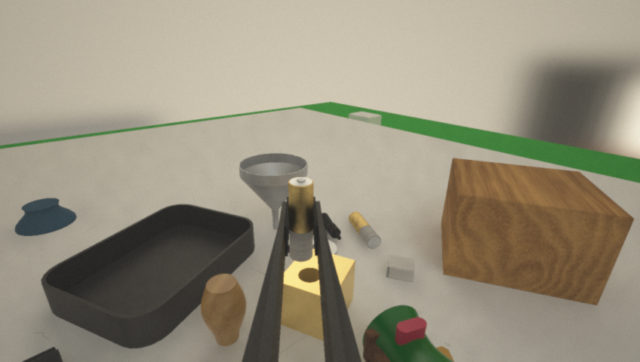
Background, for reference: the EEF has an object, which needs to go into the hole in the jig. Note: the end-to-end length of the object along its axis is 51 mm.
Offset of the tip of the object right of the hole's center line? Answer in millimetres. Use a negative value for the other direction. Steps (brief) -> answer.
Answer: Bottom at (301, 255), hole at (309, 274)
Gap along the axis ≈ 20.0 mm
Pushed straight in, it lands at (301, 281)
Its miss has a component of 8.4 px left
Scale that way ≈ 1.53 px/mm
Offset = 8.4 / 1.53 = 5.5 mm
Final answer: -5.5

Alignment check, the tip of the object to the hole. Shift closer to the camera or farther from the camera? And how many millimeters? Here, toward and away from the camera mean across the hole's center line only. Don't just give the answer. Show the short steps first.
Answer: Bottom at (301, 255), hole at (309, 274)
Gap along the axis ≈ 20.0 mm
Pushed straight in, it lands at (301, 281)
Its miss has a component of 6.3 px closer to the camera
Scale that way ≈ 1.0 px/mm
Offset = 6.3 / 1.0 = 6.3 mm
Final answer: 6.3 mm farther

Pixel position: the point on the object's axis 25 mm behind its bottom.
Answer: (301, 220)

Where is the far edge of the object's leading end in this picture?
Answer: (301, 248)

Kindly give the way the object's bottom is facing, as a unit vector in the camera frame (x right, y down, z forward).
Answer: [-0.02, 0.92, 0.38]

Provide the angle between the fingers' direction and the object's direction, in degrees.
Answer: 90

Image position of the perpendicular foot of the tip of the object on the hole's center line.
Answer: (310, 249)

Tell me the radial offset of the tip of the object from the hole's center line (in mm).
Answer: 8.3
